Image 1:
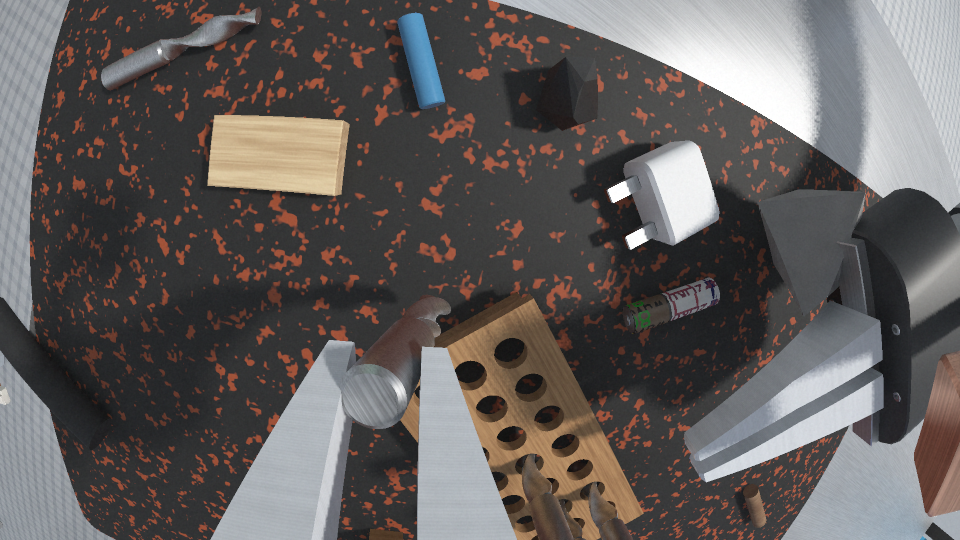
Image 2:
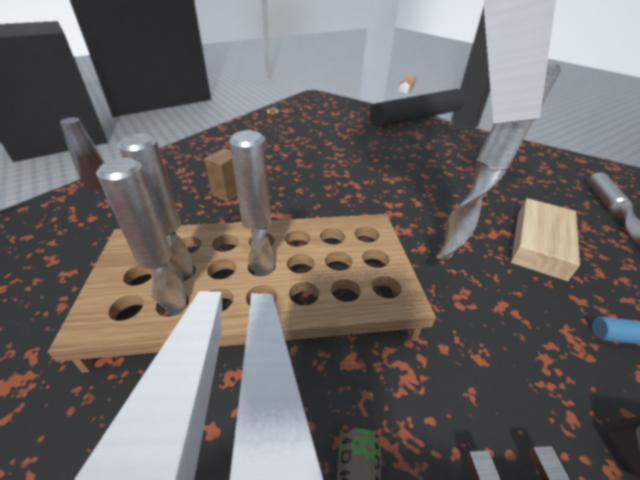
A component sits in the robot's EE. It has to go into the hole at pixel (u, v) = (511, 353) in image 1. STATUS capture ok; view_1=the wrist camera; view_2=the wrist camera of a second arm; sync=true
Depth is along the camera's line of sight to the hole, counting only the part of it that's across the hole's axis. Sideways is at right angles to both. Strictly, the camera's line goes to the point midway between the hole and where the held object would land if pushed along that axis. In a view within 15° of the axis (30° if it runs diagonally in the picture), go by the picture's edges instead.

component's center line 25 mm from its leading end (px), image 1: (425, 319)
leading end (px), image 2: (445, 254)
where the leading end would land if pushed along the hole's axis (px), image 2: (443, 258)
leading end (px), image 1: (435, 304)
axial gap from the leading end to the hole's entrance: 3.0 mm
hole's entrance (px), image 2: (386, 286)
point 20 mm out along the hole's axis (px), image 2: (393, 255)
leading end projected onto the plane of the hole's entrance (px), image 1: (435, 302)

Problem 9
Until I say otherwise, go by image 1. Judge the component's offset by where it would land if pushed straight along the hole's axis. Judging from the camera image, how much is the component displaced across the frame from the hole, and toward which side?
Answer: 23.3 mm toward the left

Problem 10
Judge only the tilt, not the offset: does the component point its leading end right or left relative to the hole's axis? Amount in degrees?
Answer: 6° right

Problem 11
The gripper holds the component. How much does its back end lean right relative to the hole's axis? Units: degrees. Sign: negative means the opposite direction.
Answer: -6
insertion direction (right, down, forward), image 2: [-0.02, 0.77, 0.63]
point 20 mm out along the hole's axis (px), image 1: (520, 375)

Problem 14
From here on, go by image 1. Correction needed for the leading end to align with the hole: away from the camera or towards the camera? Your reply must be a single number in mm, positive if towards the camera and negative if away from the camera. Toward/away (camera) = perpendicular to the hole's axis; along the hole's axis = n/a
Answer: -29.8

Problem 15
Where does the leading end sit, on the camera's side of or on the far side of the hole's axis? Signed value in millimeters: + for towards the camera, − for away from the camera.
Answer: 29.8

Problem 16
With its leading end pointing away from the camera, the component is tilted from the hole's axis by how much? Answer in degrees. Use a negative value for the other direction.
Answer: 9

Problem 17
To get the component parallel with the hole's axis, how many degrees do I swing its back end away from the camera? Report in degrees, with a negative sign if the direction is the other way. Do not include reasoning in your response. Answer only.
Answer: 9
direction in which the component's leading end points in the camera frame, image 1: [0.02, -0.10, 0.99]
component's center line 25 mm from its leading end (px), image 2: (466, 212)
